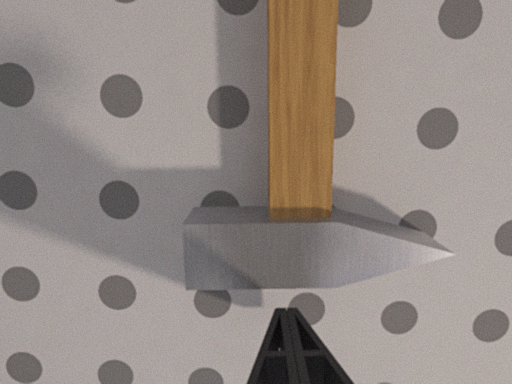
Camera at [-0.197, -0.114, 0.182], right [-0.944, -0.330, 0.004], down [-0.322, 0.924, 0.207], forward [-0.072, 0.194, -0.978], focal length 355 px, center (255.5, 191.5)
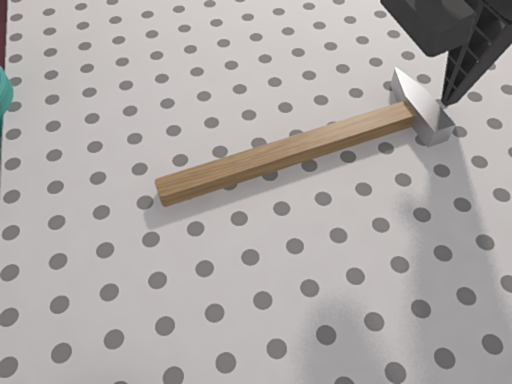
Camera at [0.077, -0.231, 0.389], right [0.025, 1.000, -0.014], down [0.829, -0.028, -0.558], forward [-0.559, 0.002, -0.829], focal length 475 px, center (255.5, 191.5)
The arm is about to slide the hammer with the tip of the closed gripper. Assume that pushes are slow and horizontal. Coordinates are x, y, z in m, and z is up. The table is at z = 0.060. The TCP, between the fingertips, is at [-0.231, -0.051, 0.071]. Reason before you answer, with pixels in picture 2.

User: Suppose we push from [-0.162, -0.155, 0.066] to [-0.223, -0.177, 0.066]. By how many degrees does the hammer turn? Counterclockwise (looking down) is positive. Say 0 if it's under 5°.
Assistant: Center of mass: [400, 116]
Path: [344, 168] to [312, 116]
Looking along the push, its line passes 0.072 m left of the center of mass.
Pushing on the left turns it clockwise.
Answer: -29
